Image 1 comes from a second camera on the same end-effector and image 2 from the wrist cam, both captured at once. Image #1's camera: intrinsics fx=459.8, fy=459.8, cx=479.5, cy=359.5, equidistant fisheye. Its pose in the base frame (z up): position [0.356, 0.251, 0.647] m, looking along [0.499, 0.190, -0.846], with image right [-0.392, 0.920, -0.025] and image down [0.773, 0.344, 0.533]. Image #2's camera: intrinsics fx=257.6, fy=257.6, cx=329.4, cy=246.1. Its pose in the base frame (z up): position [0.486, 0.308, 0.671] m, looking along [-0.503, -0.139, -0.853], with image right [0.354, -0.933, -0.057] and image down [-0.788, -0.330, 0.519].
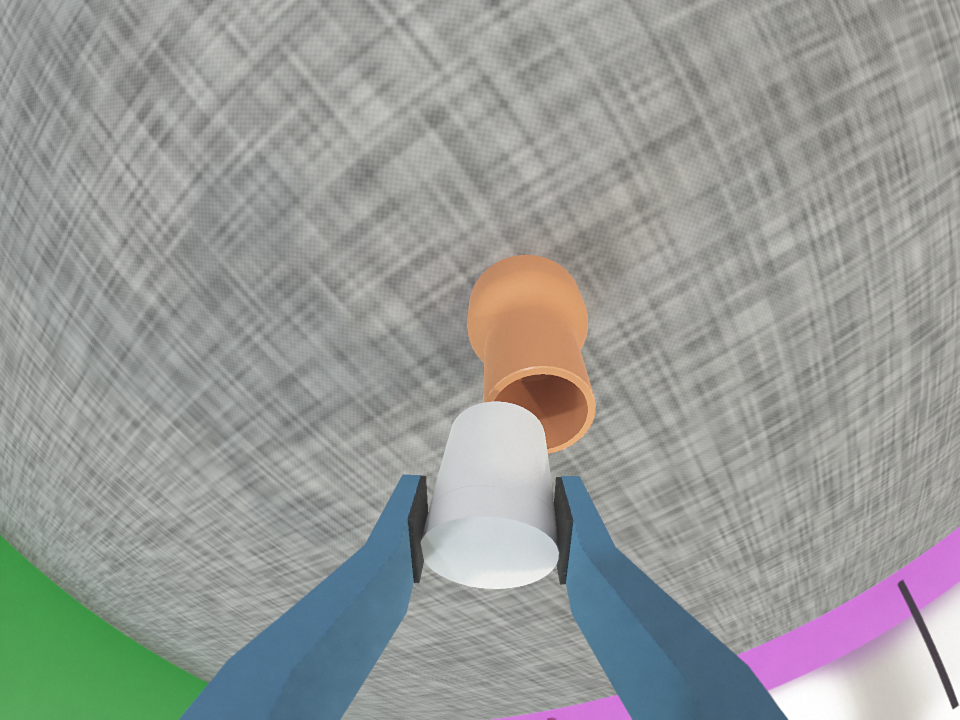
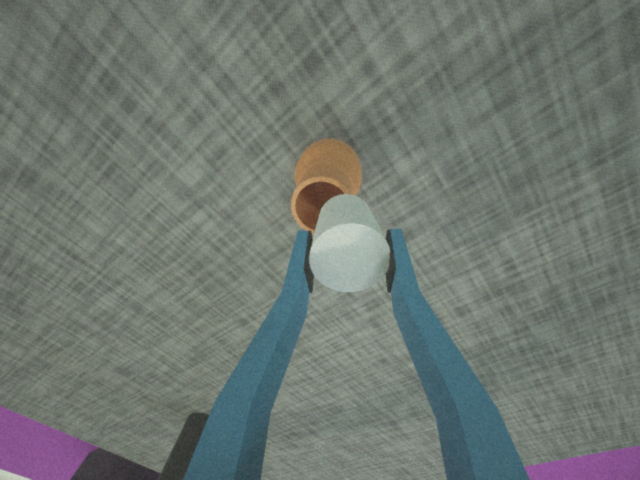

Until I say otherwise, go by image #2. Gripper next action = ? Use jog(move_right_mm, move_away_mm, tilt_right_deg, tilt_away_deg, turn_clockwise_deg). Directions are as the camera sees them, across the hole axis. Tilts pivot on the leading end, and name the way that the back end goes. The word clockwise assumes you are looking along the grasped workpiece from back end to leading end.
jog(-12.9, 0.5, -3, 2, 0)
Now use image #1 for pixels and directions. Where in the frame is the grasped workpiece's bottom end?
[497, 438]
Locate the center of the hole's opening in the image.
[539, 414]
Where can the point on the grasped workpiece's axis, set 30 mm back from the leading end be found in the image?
[491, 526]
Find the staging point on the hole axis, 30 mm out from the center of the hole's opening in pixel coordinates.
[548, 489]
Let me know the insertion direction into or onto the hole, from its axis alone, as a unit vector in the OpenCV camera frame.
[0.03, -0.53, 0.85]
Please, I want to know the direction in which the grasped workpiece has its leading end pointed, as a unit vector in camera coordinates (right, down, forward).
[0.08, -0.56, 0.83]
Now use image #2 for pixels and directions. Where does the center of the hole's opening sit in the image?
[321, 208]
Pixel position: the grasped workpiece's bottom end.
[345, 219]
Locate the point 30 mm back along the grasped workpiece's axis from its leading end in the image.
[348, 249]
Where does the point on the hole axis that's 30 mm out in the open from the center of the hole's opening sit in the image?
[316, 234]
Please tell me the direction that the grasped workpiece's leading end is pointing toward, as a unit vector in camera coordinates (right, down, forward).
[0.01, -0.49, 0.87]
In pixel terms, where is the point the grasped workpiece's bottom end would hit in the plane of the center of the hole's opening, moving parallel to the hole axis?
[345, 209]
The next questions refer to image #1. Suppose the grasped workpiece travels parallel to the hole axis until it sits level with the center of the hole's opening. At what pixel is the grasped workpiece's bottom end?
[497, 410]
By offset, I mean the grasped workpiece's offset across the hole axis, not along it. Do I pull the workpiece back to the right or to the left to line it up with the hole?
right
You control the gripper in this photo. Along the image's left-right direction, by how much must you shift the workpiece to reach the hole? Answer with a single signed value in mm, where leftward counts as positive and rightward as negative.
-12.6 mm
